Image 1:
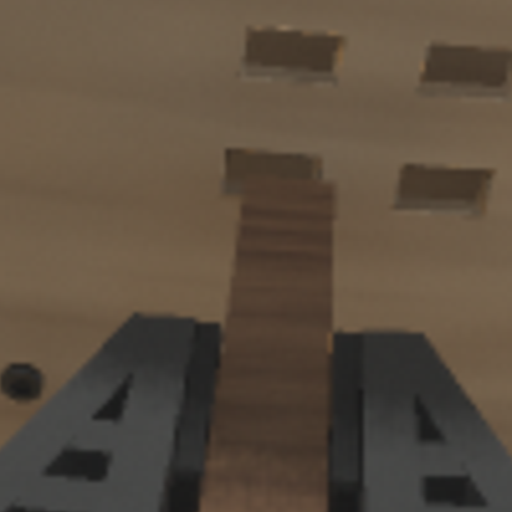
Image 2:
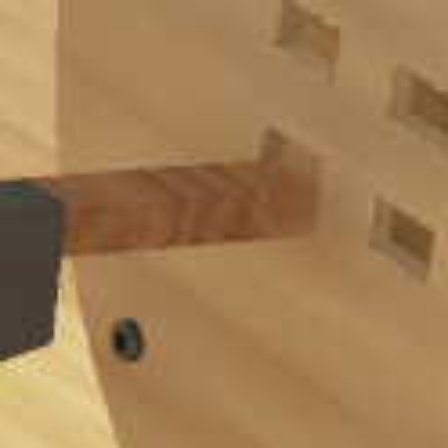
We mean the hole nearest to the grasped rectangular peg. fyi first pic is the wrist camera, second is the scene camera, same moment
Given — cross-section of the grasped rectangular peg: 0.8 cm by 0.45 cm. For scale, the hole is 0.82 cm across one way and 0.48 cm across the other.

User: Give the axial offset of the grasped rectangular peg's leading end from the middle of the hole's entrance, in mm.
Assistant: 0.7 mm
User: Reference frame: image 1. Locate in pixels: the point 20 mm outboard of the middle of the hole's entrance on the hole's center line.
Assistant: [284, 303]
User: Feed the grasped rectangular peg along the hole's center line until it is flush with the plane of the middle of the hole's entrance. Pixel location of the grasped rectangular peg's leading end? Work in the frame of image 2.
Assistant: [299, 195]
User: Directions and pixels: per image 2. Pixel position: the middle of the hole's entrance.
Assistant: [289, 167]
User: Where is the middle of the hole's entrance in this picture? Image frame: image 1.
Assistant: [270, 176]
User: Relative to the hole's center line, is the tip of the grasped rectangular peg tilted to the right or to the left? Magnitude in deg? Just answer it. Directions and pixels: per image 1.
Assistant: right, 5 degrees
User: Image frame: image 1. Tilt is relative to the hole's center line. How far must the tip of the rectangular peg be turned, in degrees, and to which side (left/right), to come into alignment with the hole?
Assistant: 5 degrees, left
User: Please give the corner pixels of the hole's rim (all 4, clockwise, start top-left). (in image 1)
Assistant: [228, 149], [320, 158], [312, 202], [221, 194]
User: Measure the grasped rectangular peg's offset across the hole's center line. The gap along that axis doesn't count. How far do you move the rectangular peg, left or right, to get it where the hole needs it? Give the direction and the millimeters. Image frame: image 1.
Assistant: 1.3 mm left
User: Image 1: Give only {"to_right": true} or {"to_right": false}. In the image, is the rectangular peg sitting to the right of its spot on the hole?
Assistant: {"to_right": true}
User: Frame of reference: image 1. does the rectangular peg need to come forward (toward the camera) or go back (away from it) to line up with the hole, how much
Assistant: forward, 2.3 mm
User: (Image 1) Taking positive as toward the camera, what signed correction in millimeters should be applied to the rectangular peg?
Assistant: +2.3 mm
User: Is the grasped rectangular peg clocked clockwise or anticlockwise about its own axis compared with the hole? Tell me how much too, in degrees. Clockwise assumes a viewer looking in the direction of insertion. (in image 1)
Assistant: anticlockwise, 5 degrees
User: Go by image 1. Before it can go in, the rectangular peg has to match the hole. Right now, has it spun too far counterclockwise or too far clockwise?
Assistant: counterclockwise
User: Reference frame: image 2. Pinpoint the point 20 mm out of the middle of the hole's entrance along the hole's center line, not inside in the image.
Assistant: [105, 203]
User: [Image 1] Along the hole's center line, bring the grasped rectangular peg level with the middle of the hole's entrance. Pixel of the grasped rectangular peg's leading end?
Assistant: [287, 196]
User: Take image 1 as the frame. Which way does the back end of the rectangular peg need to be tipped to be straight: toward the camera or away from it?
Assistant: The back end needs to be tipped away from the camera.
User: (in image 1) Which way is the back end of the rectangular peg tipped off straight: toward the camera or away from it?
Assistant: The back end is tipped toward the camera.
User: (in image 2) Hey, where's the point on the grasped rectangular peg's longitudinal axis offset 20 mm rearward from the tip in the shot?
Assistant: [97, 212]
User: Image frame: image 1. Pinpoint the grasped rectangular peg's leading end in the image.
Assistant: [288, 200]
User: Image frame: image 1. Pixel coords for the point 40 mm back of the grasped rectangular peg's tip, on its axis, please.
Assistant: [266, 465]
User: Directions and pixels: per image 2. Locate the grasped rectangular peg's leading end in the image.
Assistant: [293, 196]
